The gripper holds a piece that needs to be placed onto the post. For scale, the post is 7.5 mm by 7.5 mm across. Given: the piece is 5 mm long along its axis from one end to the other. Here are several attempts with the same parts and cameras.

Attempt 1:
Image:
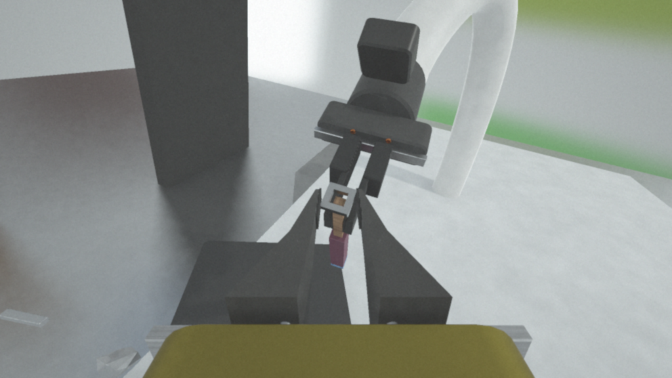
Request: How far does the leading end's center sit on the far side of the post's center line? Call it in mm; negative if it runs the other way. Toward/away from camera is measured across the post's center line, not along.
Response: +0.1

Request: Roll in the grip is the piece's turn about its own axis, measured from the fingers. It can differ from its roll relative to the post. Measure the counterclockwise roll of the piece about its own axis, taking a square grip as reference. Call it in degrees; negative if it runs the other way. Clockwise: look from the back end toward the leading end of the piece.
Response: -19.0
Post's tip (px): [339, 201]
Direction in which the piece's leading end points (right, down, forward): [0.00, 0.51, 0.86]

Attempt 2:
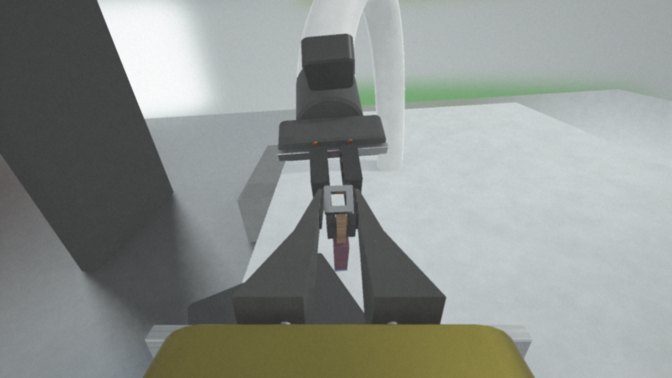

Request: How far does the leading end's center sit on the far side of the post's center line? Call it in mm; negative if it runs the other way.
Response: +1.0

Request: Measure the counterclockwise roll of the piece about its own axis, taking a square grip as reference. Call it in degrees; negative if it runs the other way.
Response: +1.2
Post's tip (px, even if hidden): [341, 211]
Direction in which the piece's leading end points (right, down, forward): [0.05, 0.47, 0.88]

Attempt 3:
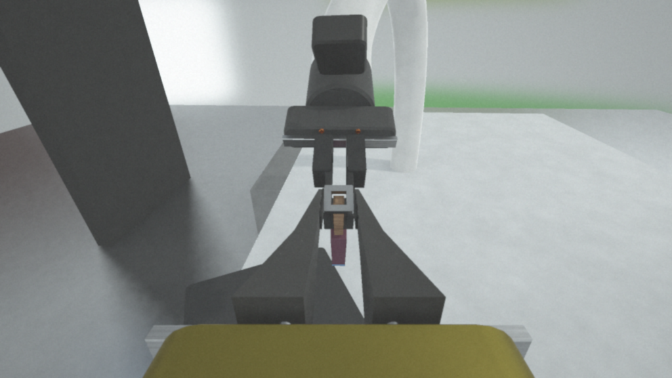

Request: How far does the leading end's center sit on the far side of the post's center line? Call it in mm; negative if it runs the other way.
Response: -1.5

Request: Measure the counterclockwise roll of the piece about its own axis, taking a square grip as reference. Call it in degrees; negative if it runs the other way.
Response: 0.0
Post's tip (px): [338, 199]
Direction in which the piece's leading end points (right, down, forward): [0.00, 0.51, 0.86]

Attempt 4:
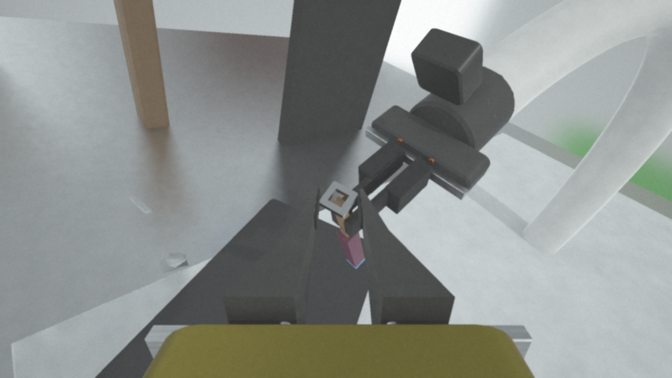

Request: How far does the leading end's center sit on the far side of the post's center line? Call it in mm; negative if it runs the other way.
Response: -2.2

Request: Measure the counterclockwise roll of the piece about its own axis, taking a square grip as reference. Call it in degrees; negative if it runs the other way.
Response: -31.8
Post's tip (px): [338, 201]
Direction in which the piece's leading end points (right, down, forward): [0.00, 0.51, 0.86]

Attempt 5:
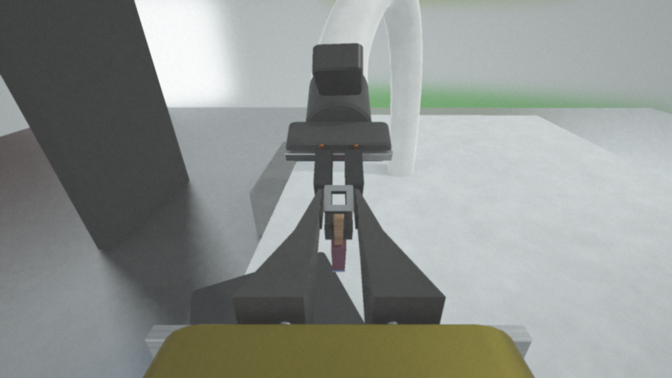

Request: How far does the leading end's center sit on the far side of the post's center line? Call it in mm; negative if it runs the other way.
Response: 0.0

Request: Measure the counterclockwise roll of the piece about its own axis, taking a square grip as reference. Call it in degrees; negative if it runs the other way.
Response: 0.0
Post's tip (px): [338, 214]
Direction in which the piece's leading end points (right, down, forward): [0.00, 0.51, 0.86]

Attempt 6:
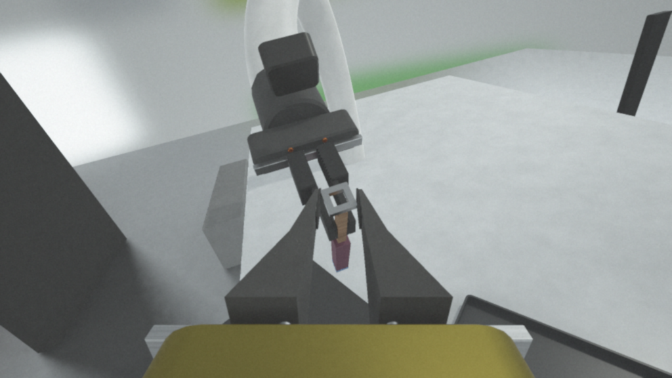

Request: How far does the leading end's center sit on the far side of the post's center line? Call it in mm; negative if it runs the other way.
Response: +1.5

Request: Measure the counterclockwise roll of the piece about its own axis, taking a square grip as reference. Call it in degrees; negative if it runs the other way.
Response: +20.8
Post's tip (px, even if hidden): [341, 209]
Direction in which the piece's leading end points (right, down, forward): [0.00, 0.51, 0.86]
